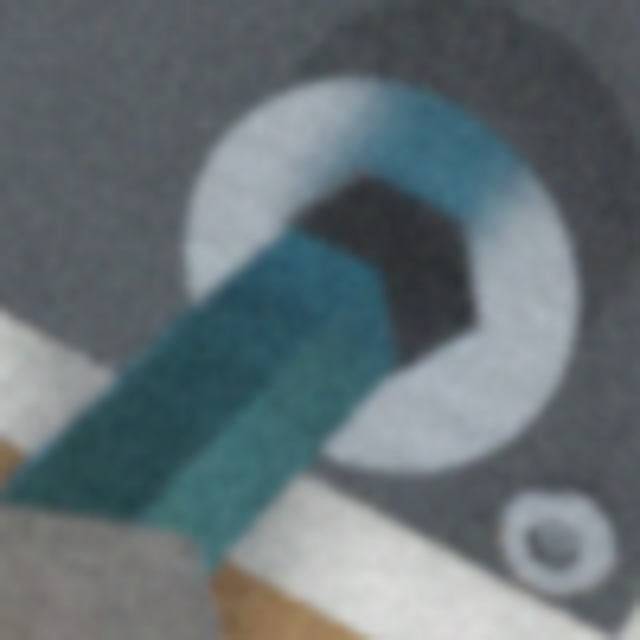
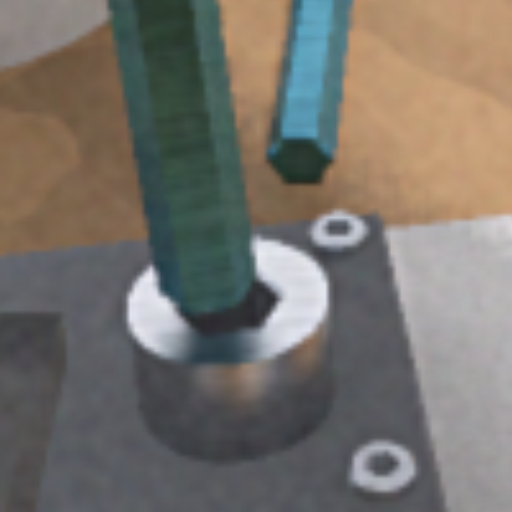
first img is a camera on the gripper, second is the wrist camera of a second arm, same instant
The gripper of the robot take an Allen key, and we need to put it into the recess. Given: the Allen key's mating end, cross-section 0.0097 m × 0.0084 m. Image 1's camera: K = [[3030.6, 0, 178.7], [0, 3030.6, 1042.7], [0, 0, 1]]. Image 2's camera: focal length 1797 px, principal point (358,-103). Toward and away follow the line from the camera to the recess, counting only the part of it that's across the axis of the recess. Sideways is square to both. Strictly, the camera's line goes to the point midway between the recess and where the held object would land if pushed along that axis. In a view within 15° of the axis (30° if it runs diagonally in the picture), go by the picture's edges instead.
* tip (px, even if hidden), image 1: (312,319)
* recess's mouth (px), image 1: (377,282)
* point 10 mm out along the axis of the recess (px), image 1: (303,371)
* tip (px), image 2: (208,287)
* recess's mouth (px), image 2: (228,299)
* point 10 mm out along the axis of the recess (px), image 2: (219,215)
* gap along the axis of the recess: 2.9 mm
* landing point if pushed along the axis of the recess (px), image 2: (211,311)
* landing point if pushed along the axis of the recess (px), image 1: (333,294)
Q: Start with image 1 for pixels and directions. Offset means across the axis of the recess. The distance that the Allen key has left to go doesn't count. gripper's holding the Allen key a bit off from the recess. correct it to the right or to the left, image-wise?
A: to the right
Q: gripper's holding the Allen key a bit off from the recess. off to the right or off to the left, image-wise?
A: to the left
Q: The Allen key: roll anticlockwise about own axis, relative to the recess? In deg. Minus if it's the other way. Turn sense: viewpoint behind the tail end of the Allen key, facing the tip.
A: 3
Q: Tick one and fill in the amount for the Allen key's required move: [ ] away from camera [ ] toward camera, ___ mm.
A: Toward camera, 2.0 mm
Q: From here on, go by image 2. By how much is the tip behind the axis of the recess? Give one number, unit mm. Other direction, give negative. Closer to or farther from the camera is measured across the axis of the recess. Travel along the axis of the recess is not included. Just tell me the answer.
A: -1.6
